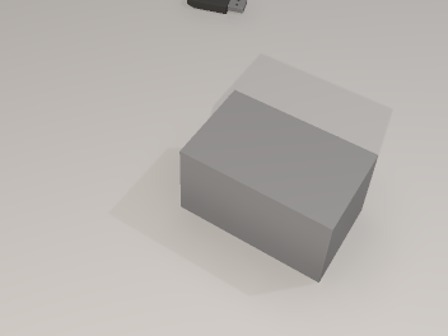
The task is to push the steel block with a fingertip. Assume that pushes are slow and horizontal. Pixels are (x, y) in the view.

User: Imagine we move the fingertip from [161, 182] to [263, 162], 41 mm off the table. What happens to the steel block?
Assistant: It slides, and turns clockwise by about 20° (seen from above).
